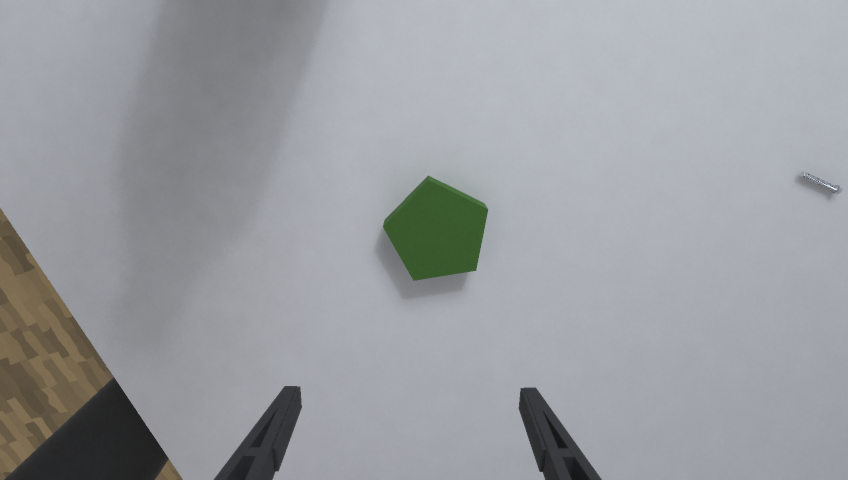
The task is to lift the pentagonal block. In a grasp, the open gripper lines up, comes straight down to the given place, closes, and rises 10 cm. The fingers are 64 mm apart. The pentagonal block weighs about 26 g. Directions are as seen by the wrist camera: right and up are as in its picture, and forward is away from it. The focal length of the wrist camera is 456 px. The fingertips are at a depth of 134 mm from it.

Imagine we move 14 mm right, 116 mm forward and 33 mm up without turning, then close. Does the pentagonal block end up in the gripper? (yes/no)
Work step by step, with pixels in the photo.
Open fingertips: [384, 263] and [500, 265]
Their height above the table: 6 mm
Way in: clear.
The fingers overlap it by 8 mm from their tips.
Width at the pads: 38 mm
Once gripped, the pads press on it about 20° from head-on.
Weight: about 26 g
Center of mass: [437, 230], 20 mm horizontally from the middle of where it's gripped
The pads can hold that.
Answer: yes

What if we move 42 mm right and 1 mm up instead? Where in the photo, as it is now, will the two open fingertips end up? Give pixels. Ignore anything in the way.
[443, 393] and [660, 394]
